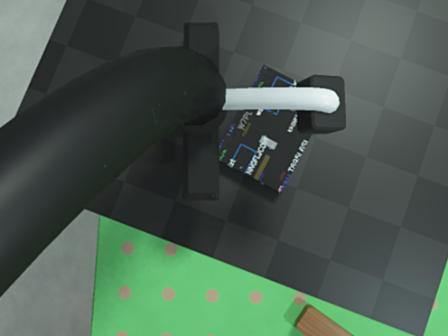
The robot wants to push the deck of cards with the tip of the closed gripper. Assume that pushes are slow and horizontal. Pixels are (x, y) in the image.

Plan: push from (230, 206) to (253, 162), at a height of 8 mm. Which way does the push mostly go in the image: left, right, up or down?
up

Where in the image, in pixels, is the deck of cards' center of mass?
(271, 129)

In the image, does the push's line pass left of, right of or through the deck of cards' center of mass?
Through it

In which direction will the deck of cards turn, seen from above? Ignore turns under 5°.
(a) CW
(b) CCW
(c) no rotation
c
